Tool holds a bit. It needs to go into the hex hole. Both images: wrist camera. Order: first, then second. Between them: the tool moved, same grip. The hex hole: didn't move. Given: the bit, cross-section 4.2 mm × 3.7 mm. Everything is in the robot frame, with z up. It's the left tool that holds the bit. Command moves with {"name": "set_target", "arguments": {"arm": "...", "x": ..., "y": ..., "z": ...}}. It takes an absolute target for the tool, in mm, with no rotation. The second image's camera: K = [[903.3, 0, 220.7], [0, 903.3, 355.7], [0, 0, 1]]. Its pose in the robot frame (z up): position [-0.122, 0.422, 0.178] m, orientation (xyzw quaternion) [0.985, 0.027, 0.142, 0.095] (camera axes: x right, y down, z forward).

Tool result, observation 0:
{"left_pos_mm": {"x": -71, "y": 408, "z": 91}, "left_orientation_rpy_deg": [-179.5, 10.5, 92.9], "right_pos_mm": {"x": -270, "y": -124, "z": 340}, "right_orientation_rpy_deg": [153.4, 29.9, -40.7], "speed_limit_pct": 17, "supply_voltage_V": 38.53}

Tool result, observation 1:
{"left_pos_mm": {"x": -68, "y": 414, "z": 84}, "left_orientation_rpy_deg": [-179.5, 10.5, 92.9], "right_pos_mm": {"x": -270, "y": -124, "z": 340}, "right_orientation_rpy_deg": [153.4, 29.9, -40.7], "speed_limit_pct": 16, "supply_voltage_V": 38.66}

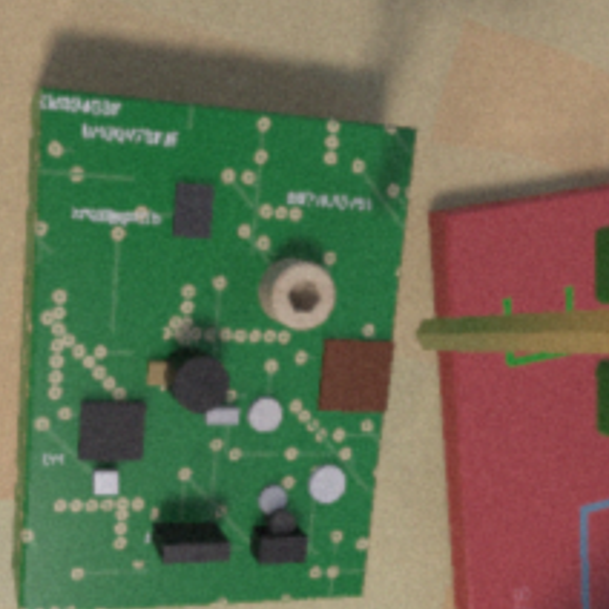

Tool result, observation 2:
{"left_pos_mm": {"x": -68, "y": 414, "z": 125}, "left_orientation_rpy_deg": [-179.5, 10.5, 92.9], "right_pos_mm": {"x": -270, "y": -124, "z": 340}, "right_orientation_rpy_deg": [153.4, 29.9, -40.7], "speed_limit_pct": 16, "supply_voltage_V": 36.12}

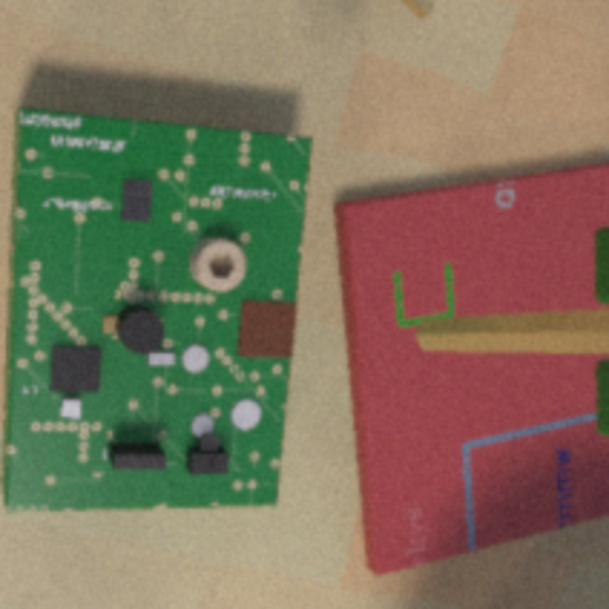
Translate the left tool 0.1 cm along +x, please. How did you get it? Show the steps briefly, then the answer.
Now at {"x": -68, "y": 414, "z": 125}
Move by {"x": 1, "y": 0, "z": 0}
x: -68 + 1 = -67
y: 414 + 0 = 414
z: 125 + 0 = 125
Final answer: {"name": "set_target", "arguments": {"arm": "left", "x": -67, "y": 414, "z": 125}}

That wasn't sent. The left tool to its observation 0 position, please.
{"name": "set_target", "arguments": {"arm": "left", "x": -71, "y": 408, "z": 91}}
